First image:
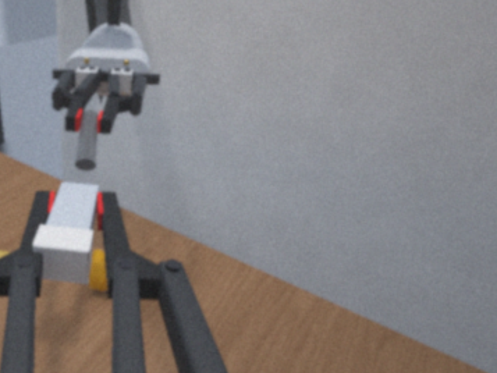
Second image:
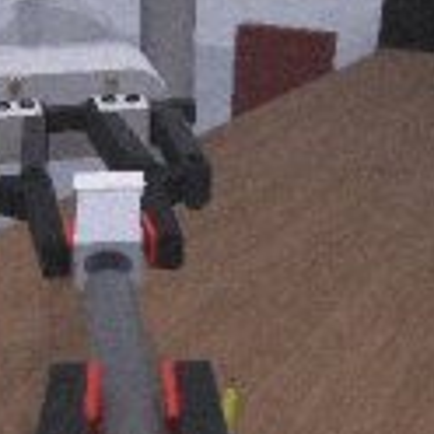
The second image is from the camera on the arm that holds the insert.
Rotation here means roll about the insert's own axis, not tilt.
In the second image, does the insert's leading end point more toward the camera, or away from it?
Away
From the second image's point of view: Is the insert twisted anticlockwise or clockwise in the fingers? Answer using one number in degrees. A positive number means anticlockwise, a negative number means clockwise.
3
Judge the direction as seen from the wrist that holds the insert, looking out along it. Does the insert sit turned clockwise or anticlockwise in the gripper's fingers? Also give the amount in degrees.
3° anticlockwise
